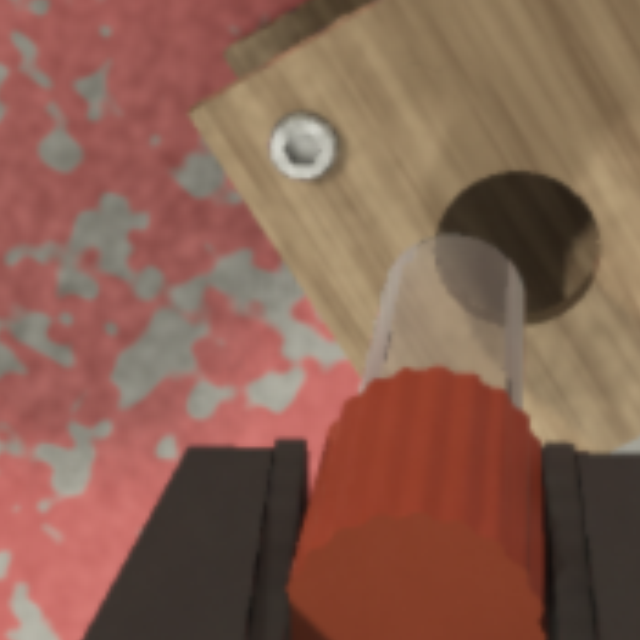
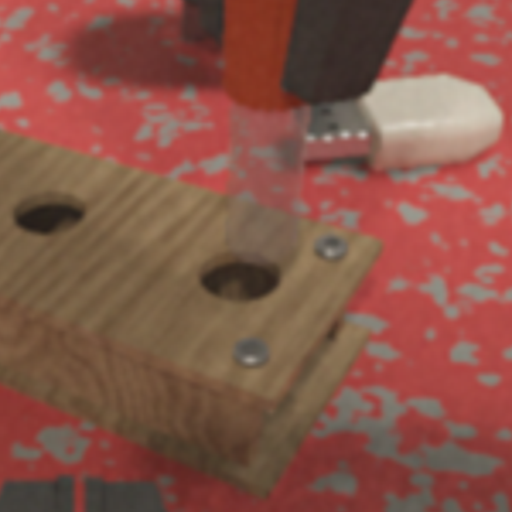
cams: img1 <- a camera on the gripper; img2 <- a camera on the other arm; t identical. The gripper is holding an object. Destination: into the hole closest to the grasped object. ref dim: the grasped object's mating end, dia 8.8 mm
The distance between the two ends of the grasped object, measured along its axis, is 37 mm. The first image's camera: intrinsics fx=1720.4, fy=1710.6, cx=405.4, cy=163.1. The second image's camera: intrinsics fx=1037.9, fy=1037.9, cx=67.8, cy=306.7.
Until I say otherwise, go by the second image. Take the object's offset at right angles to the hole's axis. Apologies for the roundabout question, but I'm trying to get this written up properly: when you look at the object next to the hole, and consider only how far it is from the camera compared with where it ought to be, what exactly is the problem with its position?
It's too close to the camera
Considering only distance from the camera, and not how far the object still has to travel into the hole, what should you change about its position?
Move it farther from the camera
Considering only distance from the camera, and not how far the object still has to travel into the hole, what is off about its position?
It is too close to the camera
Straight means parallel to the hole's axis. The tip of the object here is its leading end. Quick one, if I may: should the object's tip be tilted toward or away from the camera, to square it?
Toward
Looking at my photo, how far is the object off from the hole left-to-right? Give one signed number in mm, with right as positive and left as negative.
+2.4 mm
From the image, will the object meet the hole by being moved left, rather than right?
Yes
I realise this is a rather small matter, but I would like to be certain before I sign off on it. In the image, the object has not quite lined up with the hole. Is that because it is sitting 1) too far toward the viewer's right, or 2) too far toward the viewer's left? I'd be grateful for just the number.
1
